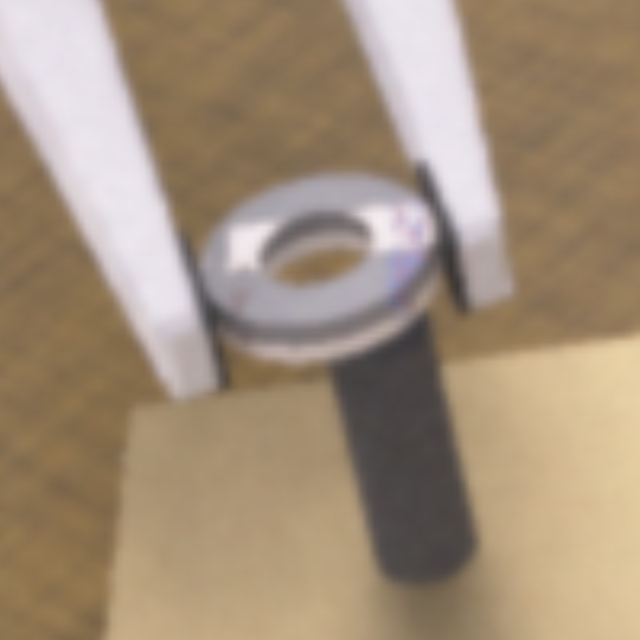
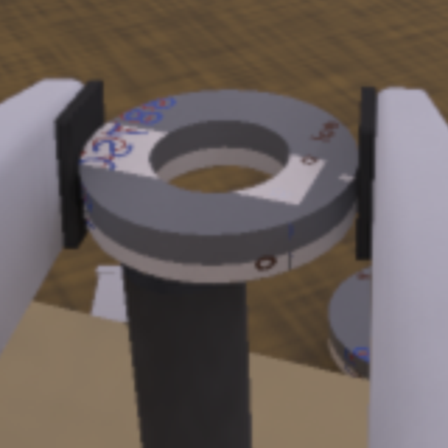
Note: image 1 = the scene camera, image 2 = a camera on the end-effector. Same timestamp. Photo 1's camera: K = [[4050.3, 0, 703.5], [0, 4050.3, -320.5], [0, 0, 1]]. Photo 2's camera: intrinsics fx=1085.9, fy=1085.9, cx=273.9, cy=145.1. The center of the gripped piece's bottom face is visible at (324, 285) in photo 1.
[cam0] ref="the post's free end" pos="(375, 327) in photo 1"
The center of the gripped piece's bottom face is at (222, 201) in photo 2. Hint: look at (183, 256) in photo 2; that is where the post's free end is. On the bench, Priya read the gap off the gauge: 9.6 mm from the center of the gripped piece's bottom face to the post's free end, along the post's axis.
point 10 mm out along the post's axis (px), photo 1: (363, 275)
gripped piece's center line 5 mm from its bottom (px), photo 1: (318, 258)
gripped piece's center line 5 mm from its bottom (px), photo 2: (220, 167)
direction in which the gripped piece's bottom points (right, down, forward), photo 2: [0.02, 0.86, 0.51]
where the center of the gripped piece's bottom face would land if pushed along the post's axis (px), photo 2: (225, 262)
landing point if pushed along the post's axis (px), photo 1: (336, 335)

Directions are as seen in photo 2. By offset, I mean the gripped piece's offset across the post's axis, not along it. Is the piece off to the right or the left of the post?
It's off to the right.

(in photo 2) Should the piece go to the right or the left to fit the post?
It should go to the left.
